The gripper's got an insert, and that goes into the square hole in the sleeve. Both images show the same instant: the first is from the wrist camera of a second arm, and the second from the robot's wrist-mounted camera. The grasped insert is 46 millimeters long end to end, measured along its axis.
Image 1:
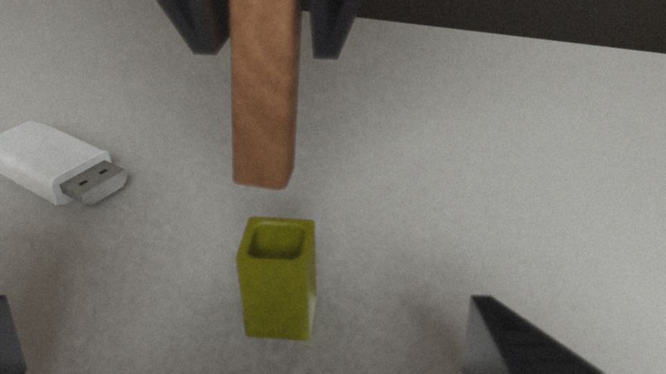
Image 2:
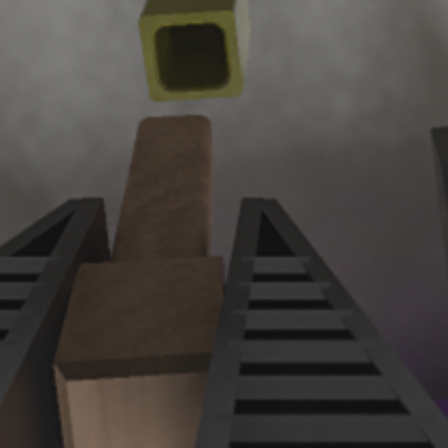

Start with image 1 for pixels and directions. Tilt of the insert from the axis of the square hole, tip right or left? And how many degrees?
left, 5°
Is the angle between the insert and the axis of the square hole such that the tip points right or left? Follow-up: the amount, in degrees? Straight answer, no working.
left, 5°
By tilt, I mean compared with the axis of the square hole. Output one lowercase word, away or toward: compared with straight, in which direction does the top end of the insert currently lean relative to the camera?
away
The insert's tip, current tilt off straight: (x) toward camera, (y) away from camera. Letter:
x
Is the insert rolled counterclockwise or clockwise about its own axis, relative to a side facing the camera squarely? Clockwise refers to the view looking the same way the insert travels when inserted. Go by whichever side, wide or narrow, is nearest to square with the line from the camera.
clockwise
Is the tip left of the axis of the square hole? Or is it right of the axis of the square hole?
left
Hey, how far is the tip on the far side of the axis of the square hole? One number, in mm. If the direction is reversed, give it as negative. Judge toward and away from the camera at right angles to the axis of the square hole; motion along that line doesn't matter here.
-3.6
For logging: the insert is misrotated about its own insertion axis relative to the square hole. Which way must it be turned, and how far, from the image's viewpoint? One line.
counterclockwise 3 degrees
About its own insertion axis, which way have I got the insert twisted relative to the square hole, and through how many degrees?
Clockwise, through 3 degrees.
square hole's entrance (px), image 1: (276, 239)
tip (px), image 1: (264, 173)
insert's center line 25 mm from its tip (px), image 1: (267, 24)
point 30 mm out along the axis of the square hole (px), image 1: (266, 97)
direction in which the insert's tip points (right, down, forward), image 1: [-0.08, 0.84, 0.54]
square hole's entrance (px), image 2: (191, 57)
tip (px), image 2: (176, 148)
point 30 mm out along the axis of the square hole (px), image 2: (162, 176)
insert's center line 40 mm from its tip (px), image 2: (149, 373)
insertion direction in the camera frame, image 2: [-0.03, -0.40, 0.92]
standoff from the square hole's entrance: 17.9 mm
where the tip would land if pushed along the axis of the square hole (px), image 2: (191, 81)
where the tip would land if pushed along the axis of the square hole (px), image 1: (270, 253)
